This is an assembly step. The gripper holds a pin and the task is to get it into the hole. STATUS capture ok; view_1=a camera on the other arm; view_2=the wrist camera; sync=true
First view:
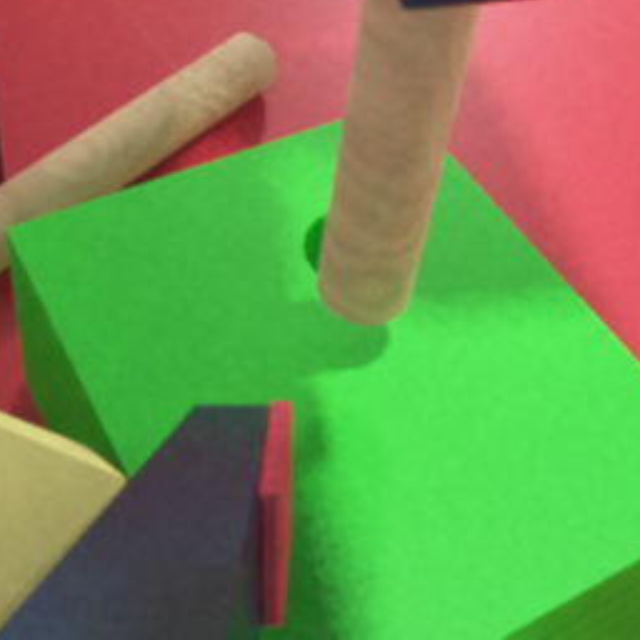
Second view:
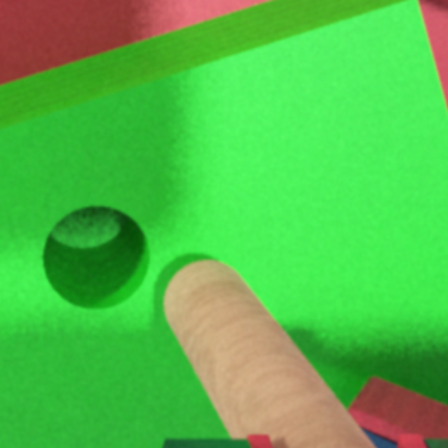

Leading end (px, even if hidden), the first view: (361, 294)
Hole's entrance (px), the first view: (358, 247)
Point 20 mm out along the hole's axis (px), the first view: (375, 108)
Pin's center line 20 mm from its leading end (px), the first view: (390, 153)
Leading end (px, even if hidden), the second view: (204, 298)
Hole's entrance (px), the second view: (96, 257)
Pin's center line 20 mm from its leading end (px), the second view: (246, 363)
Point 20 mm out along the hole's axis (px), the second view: (110, 320)
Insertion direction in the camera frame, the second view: [-0.05, -0.15, 0.99]
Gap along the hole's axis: 5.9 mm
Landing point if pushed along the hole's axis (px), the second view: (196, 281)
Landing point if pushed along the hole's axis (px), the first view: (356, 333)
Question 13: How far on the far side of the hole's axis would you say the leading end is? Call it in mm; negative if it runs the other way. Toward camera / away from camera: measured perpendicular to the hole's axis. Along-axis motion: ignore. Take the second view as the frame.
+6.3
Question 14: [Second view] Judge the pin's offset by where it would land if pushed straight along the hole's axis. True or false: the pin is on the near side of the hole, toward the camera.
False
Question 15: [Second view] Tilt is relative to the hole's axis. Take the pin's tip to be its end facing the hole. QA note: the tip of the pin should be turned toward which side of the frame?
Right
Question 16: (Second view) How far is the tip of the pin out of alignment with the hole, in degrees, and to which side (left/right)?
4 degrees, left
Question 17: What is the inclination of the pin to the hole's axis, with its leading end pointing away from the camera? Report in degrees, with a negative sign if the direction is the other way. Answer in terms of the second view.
+1
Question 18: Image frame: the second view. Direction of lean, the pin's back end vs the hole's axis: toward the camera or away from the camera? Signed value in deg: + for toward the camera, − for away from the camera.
+1
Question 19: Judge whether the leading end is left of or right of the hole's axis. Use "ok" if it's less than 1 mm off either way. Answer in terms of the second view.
Right
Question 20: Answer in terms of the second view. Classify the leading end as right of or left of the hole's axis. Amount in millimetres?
Right, 10.0 mm
